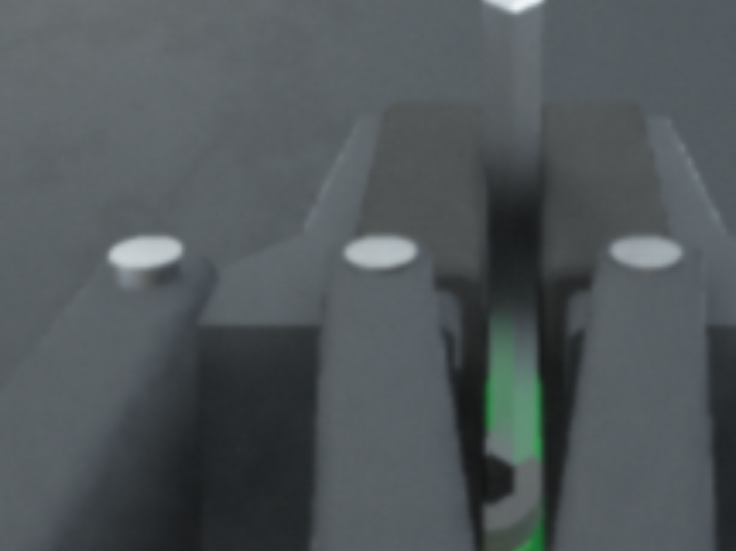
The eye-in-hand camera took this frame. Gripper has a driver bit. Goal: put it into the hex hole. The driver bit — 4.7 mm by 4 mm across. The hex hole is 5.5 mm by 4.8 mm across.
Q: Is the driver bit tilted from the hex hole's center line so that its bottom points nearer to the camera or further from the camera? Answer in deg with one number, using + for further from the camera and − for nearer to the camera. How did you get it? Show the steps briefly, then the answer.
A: If it were straight, the driver bit would be seen about 25° from end-on
It's seen about 24° from end-on
Its tail end leans 25 - 24 = 1° nearer to the camera, so its bottom points further from the camera
Answer: 1
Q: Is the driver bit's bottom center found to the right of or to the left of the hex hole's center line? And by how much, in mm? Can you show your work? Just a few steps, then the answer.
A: Bottom at [514, 443], hex hole at [490, 478]
Gap along the axis ≈ 6.1 mm
Pushed straight in, it lands at [514, 471]
Its miss has a component of 23.5 px to the right
Scale that way ≈ 9.84 px/mm
Offset = 23.5 / 9.84 = 2.4 mm
Answer: 2.4 mm right
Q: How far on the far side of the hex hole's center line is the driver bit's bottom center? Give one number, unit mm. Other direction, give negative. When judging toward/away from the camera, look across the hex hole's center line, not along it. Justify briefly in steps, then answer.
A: Bottom at [514, 443], hex hole at [490, 478]
Gap along the axis ≈ 6.1 mm
Pushed straight in, it lands at [514, 471]
Its miss has a component of 6.5 px further from the camera
Scale that way ≈ 9.69 px/mm
Offset = 6.5 / 9.69 = 0.7 mm
Answer: 0.7
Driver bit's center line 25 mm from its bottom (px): [513, 318]
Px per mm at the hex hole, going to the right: 9.9
